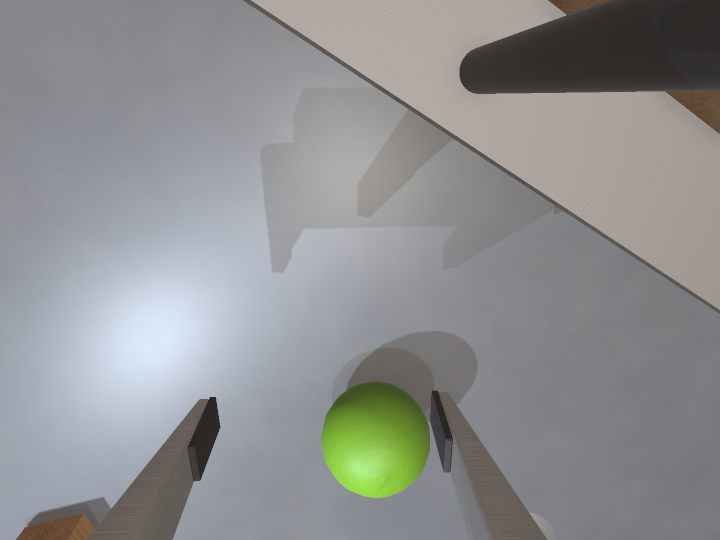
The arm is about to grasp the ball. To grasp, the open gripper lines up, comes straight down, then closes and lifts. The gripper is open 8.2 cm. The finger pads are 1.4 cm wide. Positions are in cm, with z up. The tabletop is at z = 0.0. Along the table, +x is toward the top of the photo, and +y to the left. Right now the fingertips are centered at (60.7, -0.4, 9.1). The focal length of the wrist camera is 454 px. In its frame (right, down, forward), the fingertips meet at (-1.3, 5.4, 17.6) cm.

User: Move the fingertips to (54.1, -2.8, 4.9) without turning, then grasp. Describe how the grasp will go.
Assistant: It slips out of the fingers as they lift.

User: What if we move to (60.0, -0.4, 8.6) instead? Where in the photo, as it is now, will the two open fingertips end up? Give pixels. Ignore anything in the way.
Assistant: (224, 419) and (427, 413)

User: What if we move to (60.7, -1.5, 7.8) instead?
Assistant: (252, 392) and (450, 386)

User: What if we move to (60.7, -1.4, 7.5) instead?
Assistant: (252, 386) and (447, 381)

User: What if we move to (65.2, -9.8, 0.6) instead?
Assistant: (429, 234) and (581, 231)
